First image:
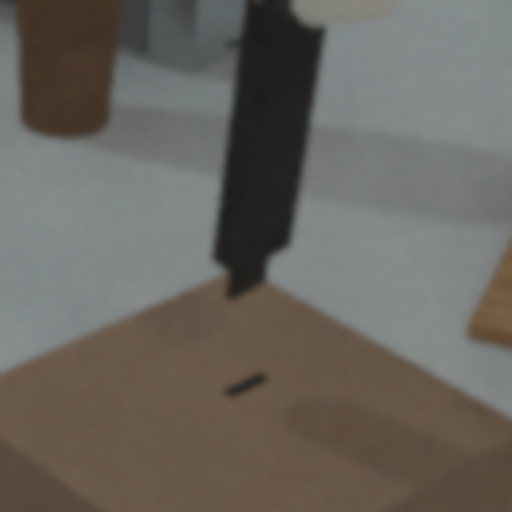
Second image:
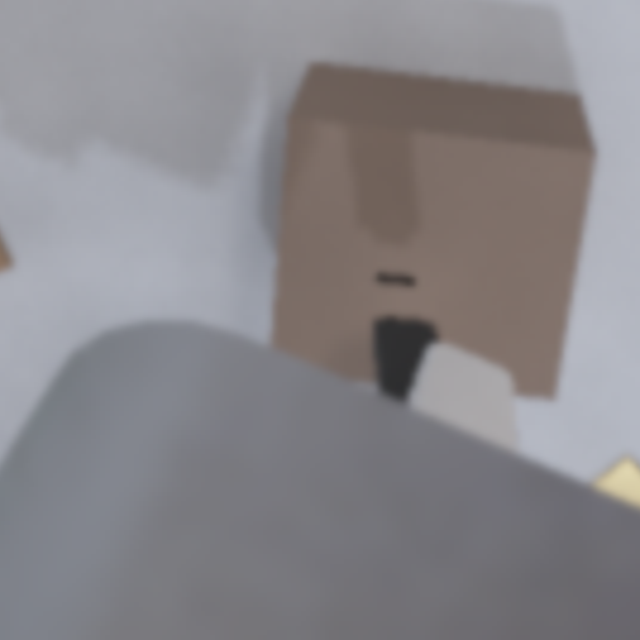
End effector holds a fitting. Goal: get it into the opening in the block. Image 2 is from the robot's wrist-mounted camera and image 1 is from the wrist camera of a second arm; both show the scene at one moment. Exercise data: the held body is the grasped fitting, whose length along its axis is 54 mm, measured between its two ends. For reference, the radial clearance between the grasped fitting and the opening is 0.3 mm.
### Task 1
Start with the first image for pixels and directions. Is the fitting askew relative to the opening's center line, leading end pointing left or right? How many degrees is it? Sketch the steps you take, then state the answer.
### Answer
Leading end at (245, 290)
20 mm back along its center line: (271, 118)
If it were straight, that would be at (262, 99)
The difference has a component of 10.4 px right
At about 11.39 px/mm, that's 10.4 / 11.39 = 0.9 mm
Its back end leans asin(0.9 / 20) = 3° that way, so its leading end points left
Answer: 3 deg left
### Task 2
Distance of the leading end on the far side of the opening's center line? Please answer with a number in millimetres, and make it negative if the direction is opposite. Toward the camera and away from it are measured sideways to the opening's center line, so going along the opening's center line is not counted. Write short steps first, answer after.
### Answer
The first image: leading end at (245, 290), opening at (246, 385)
The second image: leading end at (401, 319), opening at (395, 279)
Let g be the gap along the axis, d the offset away from the first image's camera, and s the offset to the right in the first image
s ≈ -0.9 mm
In the first image it looks 8.9 mm out along the axis: 0.83 g + 0.55 d = 8.9
In the second image it looks 1.3 mm across the axis (right is positive): -0.74 d - 0.67 s = 1.3
Solving: g = 11.3 mm, d = -0.9 mm
Answer: -0.9
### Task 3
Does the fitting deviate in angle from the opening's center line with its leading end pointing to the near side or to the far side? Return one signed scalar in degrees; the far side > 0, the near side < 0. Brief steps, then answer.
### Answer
Leading end at (245, 290)
20 mm back along its center line: (271, 118)
If it were straight, that would be at (262, 99)
The difference has a component of 15.8 px to the near side
At about 4.92 px/mm, that's 15.8 / 4.92 = 3.2 mm
Its back end leans asin(3.2 / 20) = 9° that way, so its leading end points to the far side
Answer: 9
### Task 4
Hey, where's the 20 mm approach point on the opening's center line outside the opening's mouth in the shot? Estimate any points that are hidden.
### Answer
(262, 205)
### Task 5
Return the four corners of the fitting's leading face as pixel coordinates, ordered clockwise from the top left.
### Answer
(224, 297), (260, 278), (266, 282), (230, 302)
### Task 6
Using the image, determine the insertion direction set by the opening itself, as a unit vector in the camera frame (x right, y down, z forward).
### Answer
[0.00, 0.87, 0.48]
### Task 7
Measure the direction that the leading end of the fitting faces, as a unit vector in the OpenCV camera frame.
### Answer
[-0.02, 0.78, 0.62]
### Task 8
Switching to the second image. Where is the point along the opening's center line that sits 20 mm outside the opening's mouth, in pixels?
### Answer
(387, 351)
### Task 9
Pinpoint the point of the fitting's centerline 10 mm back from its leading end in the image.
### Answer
(406, 348)
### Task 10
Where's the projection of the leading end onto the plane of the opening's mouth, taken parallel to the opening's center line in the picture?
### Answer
(405, 280)
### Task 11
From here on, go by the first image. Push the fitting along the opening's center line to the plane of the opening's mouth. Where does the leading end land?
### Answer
(236, 389)
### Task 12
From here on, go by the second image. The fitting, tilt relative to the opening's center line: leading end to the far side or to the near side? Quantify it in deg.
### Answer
8 deg to the far side
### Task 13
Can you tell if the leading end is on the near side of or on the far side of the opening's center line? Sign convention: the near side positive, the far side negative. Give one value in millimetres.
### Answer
0.0
